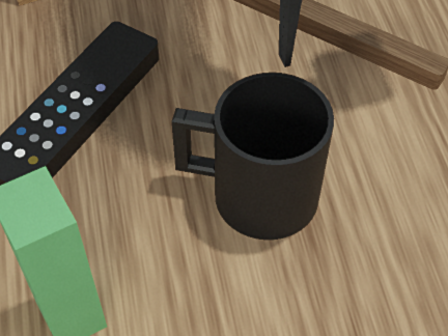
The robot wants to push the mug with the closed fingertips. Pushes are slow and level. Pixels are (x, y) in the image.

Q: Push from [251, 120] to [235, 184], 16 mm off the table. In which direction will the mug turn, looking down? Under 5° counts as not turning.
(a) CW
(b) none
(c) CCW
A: c

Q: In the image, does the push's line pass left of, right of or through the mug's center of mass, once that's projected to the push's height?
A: Left of it

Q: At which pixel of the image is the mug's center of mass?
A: [260, 162]

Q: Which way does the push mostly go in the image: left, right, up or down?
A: down
